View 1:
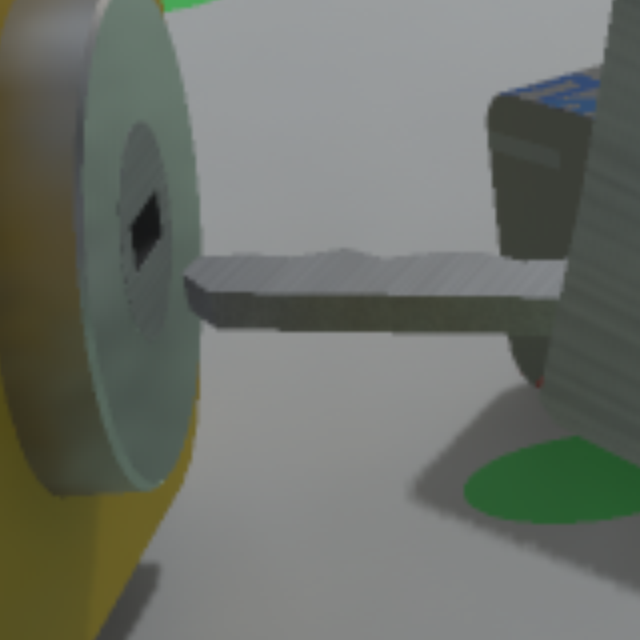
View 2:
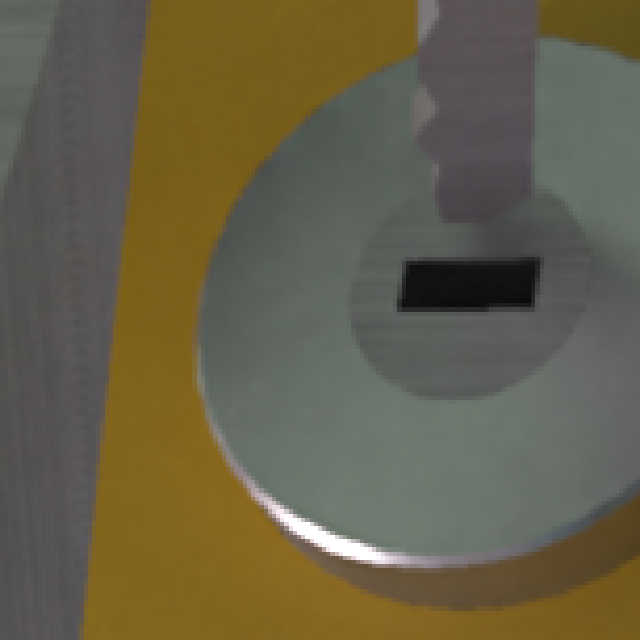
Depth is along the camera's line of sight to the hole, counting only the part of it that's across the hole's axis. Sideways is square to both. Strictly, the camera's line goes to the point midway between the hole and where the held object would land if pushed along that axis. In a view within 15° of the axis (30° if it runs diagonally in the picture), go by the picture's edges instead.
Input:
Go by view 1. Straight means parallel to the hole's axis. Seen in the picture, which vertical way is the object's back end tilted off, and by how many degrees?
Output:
Down, 4°
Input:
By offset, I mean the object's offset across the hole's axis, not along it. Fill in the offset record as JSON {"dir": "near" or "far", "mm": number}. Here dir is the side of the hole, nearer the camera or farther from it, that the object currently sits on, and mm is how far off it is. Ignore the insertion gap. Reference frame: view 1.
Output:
{"dir": "far", "mm": 1.0}
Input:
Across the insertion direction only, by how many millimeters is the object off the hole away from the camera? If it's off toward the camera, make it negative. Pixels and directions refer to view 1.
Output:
+1.0 mm
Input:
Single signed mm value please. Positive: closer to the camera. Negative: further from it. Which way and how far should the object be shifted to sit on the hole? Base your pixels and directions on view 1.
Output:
1.0
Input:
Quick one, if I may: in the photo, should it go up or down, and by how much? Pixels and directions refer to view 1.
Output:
Up, 3.3 mm
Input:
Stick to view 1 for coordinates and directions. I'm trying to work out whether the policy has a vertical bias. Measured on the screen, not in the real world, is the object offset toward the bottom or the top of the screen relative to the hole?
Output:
Bottom
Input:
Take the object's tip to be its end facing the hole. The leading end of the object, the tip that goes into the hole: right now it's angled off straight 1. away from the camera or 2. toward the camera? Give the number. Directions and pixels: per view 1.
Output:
1
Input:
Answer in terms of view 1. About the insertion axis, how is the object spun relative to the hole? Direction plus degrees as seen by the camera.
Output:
CCW 8°
